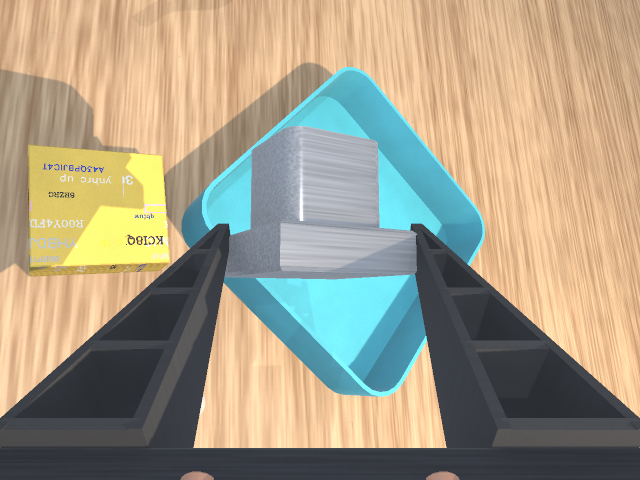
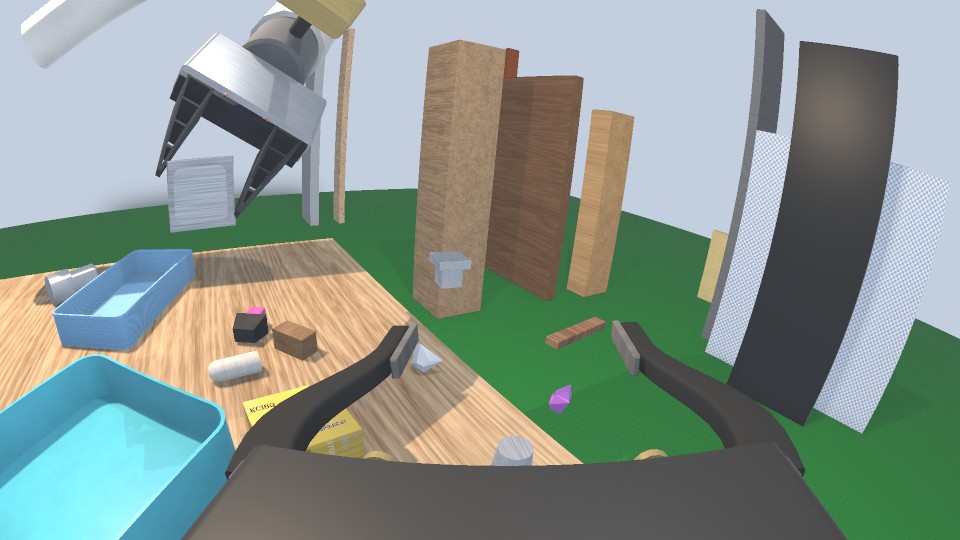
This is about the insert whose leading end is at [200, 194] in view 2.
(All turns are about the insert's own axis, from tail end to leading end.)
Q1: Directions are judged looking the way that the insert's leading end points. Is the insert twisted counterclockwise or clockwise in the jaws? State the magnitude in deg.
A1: clockwise, 30.9°

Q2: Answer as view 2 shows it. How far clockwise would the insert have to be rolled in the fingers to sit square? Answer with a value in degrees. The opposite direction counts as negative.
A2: 30.9

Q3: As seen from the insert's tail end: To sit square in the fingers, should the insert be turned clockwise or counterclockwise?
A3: counterclockwise
